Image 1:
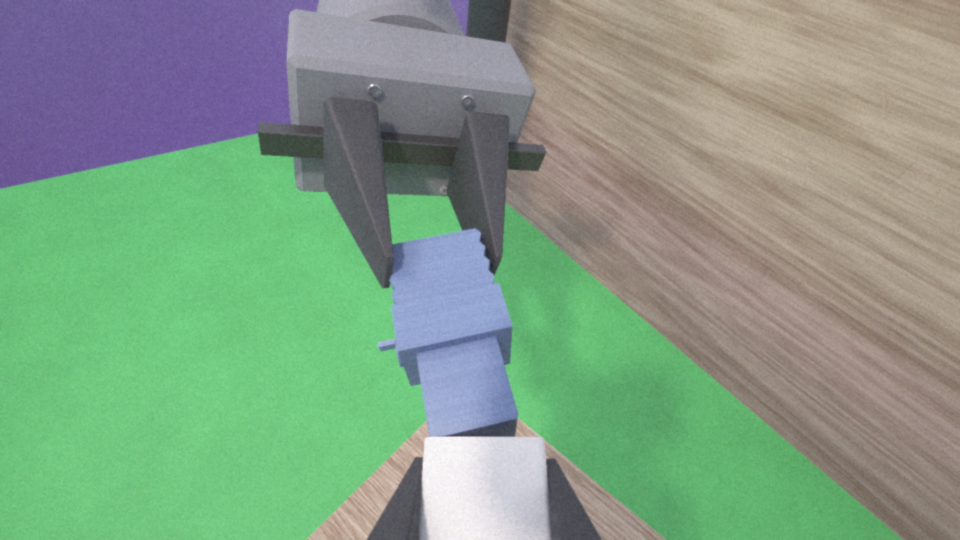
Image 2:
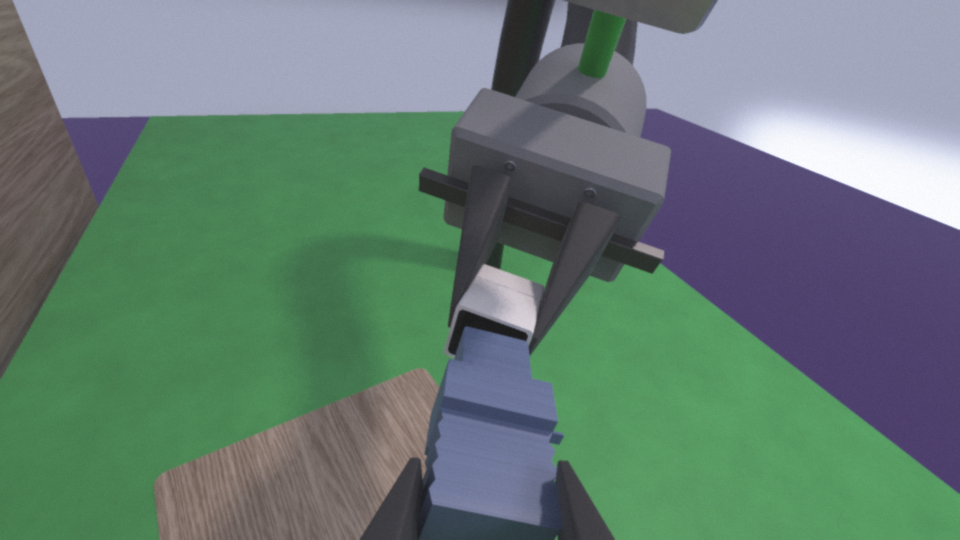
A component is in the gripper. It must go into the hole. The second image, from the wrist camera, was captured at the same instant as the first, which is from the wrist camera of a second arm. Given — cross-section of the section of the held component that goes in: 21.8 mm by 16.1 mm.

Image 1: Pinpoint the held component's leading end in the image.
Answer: [476, 438]

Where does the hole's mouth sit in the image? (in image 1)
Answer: [484, 448]

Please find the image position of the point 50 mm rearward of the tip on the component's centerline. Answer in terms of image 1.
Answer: [441, 280]

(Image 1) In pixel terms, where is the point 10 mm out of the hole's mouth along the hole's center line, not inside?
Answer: [484, 408]

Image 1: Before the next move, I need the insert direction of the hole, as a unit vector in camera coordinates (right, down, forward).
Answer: [0.00, 0.82, -0.57]

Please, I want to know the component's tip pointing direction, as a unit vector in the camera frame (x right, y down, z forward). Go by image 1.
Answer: [0.22, 0.78, -0.59]

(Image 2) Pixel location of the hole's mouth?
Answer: [486, 343]

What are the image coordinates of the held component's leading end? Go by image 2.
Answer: [489, 351]

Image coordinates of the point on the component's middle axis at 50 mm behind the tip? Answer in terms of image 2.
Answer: [488, 483]

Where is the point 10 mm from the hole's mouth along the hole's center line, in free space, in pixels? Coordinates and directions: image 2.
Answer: [479, 359]

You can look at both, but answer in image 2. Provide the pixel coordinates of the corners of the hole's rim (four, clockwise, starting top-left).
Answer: [459, 308], [529, 333], [512, 377], [446, 352]

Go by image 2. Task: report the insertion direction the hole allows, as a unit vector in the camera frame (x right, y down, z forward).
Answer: [0.23, -0.38, 0.89]

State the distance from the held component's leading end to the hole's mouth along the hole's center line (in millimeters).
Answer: 2.7 mm

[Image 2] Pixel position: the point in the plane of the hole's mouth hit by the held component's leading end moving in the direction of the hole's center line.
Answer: [491, 346]

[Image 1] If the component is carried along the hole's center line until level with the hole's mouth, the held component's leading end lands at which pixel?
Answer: [476, 449]

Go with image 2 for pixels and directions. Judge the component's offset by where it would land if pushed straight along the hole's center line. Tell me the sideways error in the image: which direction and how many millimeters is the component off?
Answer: Right, 2.0 mm

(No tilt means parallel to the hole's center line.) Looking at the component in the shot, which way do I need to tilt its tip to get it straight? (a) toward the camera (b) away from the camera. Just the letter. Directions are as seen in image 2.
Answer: b

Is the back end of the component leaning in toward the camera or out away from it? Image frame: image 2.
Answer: away

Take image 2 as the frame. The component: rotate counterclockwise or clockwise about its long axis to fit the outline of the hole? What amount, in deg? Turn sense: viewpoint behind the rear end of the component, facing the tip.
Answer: counterclockwise, 1 degree

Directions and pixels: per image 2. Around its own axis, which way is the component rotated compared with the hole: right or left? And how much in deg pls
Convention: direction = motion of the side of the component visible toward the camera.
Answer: right, 1 degree

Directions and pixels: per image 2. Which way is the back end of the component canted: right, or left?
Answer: It's canted right.

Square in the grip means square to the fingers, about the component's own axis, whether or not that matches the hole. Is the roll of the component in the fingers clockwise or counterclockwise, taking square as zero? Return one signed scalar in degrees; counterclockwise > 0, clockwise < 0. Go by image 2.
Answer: -16

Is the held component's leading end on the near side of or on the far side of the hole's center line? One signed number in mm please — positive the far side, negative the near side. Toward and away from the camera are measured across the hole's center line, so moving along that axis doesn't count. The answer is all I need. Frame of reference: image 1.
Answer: 0.7

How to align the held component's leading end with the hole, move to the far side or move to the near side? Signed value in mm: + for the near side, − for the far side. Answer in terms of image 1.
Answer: 0.7

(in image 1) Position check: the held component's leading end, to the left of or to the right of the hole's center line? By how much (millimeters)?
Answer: left, 2.0 mm

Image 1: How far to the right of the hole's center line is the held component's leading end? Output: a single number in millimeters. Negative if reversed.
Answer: -2.0
